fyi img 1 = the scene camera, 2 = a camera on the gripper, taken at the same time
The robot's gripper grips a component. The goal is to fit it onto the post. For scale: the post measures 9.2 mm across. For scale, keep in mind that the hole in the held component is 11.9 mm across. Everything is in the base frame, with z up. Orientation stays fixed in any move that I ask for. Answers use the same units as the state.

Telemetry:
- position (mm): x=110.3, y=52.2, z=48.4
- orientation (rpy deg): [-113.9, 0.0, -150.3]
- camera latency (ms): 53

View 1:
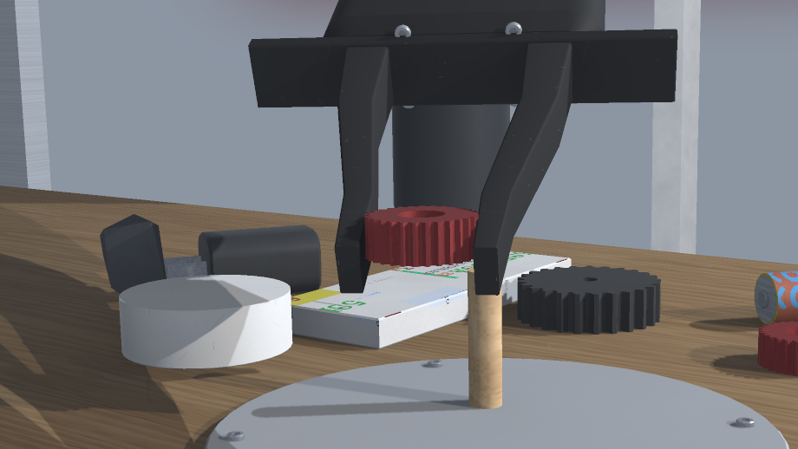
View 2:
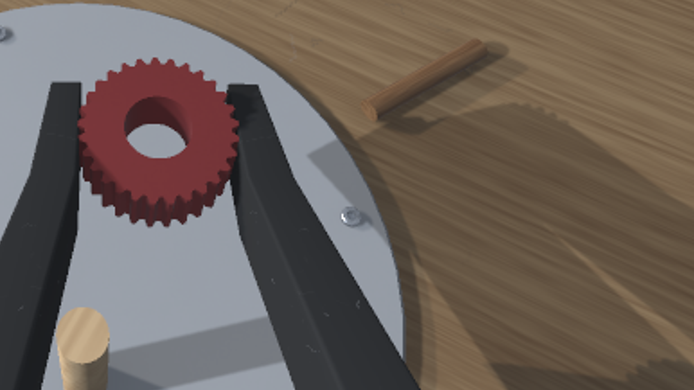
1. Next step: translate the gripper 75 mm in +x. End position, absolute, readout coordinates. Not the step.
x=185.3, y=52.2, z=48.4
